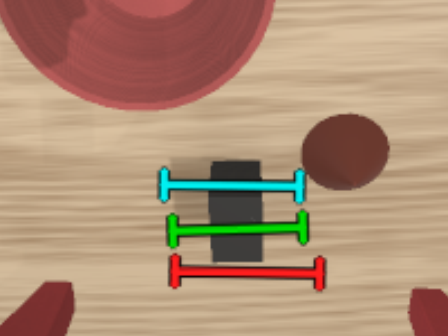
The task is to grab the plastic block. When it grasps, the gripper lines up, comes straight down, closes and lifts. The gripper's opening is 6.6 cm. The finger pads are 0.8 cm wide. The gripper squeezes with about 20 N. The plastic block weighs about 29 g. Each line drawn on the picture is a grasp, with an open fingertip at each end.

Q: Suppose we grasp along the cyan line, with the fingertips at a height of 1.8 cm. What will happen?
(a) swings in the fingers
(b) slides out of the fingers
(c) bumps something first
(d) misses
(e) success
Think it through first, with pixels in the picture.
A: Open fingertips: (164, 184) and (299, 186)
Way in: clear.
The fingers overlap it by 1.6 cm from their tips.
Width at the pads: 2.5 cm
Once gripped, the pads press on it head-on.
Weight: about 29 g
Center of mass: (236, 210), 1.6 cm horizontally from the middle of where it's gripped
The pads can hold that.
Answer: e
